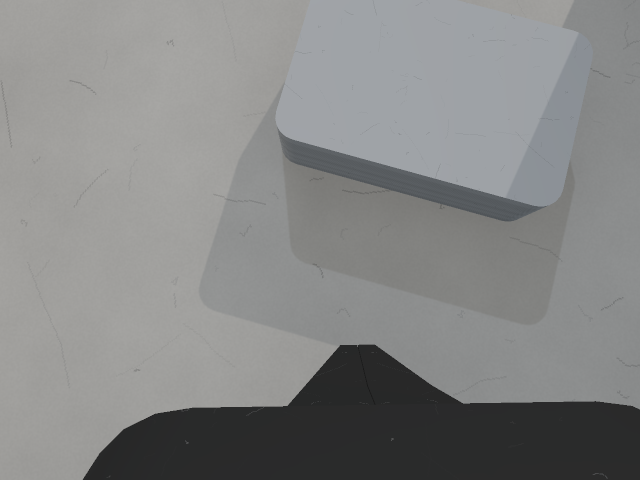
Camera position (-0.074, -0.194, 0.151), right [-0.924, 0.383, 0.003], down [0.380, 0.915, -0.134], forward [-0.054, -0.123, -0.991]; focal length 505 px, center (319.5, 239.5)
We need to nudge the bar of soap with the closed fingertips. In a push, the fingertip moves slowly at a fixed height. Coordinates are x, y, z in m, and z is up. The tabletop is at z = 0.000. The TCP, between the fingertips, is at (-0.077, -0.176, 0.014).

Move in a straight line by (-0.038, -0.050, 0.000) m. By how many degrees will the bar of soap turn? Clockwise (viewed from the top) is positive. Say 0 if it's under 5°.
0

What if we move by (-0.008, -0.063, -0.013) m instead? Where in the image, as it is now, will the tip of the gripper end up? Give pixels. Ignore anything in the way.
(296, 155)

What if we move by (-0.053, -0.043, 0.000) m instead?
(469, 145)
